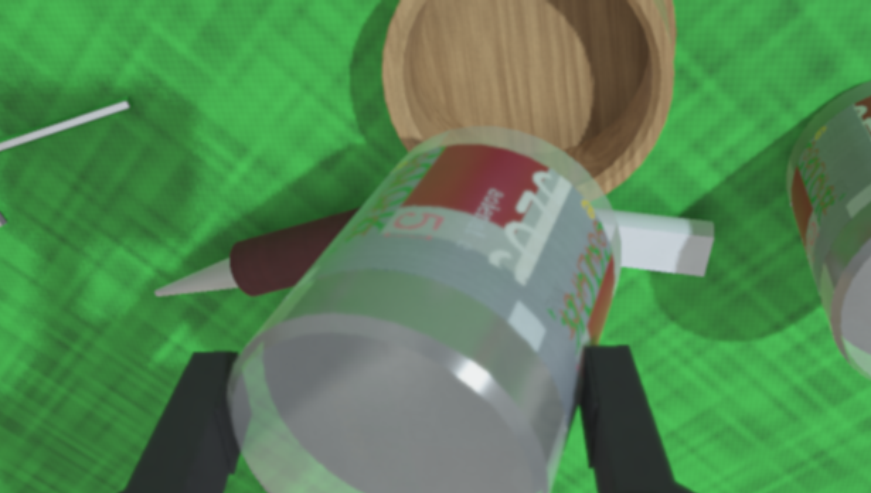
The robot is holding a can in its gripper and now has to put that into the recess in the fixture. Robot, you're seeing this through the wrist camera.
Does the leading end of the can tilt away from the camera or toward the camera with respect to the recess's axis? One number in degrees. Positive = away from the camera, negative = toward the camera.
-2

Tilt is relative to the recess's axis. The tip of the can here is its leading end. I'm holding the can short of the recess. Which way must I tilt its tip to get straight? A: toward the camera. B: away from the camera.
B

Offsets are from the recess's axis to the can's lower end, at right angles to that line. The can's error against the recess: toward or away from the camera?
Away

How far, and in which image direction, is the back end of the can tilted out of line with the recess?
9° to the left

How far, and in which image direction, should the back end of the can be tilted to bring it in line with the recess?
9° to the right

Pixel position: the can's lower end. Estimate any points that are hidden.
[499, 240]

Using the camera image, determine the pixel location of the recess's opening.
[524, 86]

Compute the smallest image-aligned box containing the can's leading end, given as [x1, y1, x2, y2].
[392, 131, 614, 333]

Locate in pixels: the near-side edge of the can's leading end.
[522, 136]

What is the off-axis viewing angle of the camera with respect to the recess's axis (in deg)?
22°

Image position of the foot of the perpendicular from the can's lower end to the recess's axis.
[506, 167]

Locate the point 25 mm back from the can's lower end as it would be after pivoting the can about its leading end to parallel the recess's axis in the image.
[486, 303]
